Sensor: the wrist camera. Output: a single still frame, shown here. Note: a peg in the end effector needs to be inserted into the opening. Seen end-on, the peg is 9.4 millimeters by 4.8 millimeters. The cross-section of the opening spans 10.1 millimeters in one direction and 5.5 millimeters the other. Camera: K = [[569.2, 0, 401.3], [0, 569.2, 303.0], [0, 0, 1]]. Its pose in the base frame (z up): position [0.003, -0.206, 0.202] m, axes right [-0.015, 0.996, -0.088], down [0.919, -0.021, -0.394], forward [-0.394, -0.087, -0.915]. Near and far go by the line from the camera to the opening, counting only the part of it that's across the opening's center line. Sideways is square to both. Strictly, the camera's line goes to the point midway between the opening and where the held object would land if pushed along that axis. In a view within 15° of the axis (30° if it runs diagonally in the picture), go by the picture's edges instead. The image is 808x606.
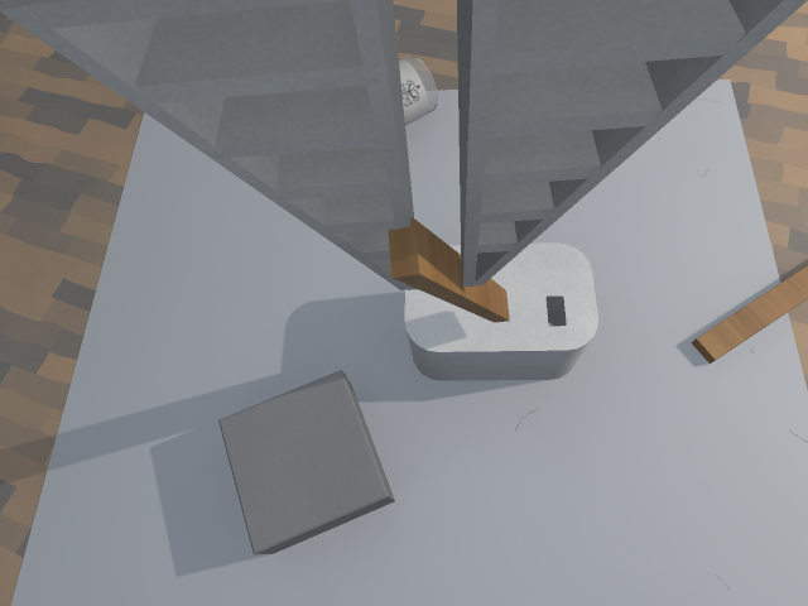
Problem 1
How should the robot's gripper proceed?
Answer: Swing the peg's rear end 9.5° right and 19.8° farther from the camera, pivoting on its tip. Turn it 2.3° clockwise, as seen from its rear end. Move the peg 16.5 mm right and 7.8 mm farther from the camera. Then guide it straight in.

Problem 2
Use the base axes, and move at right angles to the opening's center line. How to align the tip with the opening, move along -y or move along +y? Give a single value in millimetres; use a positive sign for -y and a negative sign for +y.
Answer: -18.1

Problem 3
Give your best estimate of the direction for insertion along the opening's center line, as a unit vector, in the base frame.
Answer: [0.00, 0.00, -1.00]

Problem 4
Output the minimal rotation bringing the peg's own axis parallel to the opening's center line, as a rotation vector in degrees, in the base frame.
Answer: [-16, -15, 0]

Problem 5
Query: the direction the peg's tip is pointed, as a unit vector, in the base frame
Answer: [-0.26, 0.27, -0.93]

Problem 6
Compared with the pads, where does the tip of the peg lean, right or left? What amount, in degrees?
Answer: Right, 16.0°
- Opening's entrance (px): (556, 310)
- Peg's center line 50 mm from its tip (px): (456, 280)
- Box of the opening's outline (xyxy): [545, 296, 566, 326]
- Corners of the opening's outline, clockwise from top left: (545, 296), (563, 296), (566, 325), (548, 326)
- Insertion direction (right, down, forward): [0.09, 0.39, 0.92]
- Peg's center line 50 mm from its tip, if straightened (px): (516, 217)
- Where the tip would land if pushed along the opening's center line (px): (498, 317)
